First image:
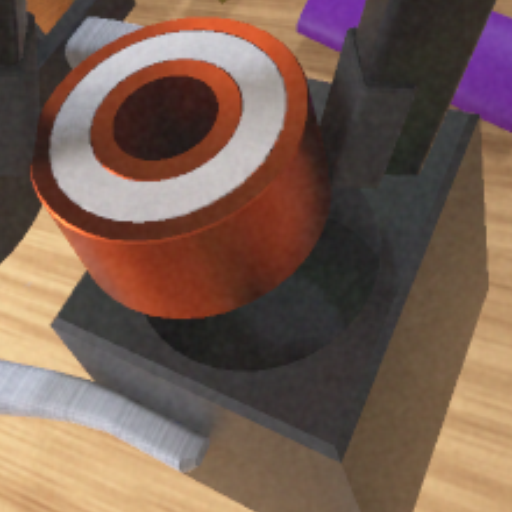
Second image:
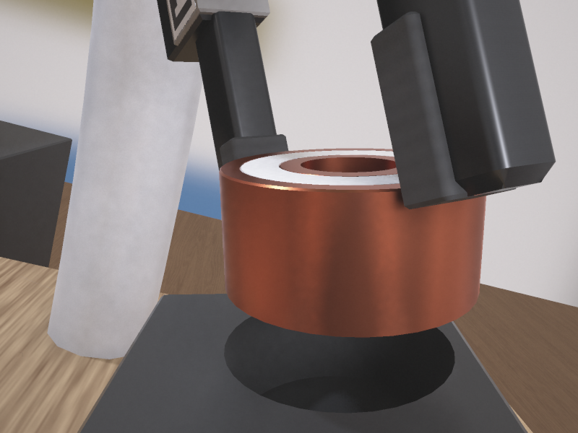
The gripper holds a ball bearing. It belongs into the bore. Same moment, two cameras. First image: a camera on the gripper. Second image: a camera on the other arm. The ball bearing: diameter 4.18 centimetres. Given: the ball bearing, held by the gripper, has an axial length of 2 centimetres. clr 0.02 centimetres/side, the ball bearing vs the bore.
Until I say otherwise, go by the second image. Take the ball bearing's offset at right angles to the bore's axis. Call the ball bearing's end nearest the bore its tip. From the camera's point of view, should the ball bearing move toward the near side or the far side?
Toward the far side.
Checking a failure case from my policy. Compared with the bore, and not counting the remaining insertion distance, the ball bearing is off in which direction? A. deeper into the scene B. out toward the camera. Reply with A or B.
B
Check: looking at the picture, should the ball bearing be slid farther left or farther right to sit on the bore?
Farther left
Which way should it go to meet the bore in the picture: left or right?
Left
